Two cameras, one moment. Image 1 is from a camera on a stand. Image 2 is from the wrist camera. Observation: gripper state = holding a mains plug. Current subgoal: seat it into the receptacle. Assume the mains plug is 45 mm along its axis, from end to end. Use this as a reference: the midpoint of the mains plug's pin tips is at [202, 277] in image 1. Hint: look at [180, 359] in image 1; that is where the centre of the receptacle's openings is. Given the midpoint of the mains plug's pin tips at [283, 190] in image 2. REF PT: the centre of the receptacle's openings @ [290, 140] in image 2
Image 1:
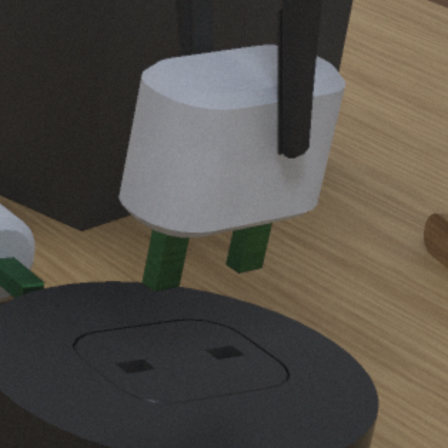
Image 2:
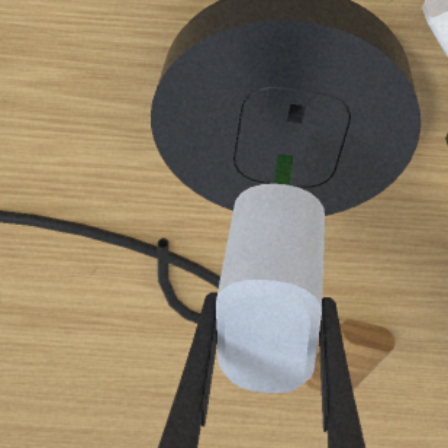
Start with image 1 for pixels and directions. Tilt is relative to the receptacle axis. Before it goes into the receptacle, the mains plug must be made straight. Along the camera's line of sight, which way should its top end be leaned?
Away from the camera
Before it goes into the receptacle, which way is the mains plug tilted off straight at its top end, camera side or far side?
Camera side
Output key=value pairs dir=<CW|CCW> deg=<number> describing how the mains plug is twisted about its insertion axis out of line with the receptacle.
dir=CCW deg=7
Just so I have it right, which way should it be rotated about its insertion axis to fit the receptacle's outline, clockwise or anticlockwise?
Clockwise
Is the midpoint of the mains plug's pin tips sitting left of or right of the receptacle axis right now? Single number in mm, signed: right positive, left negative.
1.4
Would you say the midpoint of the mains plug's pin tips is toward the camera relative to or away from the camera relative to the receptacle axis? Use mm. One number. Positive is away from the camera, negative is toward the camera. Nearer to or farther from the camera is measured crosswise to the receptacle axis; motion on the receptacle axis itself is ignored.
-0.8
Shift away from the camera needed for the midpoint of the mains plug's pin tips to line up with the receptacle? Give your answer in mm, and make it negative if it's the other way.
0.8
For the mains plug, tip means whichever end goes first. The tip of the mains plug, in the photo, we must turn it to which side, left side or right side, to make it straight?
right
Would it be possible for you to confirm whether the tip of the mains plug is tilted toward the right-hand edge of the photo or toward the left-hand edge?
It is tilted toward the left-hand edge.
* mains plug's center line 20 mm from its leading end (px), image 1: [221, 186]
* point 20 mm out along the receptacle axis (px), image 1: [196, 269]
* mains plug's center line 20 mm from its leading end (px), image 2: [276, 251]
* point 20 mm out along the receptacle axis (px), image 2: [288, 192]
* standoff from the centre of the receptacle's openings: 18.9 mm
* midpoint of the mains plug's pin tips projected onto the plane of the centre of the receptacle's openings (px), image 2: [285, 141]
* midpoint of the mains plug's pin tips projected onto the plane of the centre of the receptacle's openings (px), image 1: [187, 362]
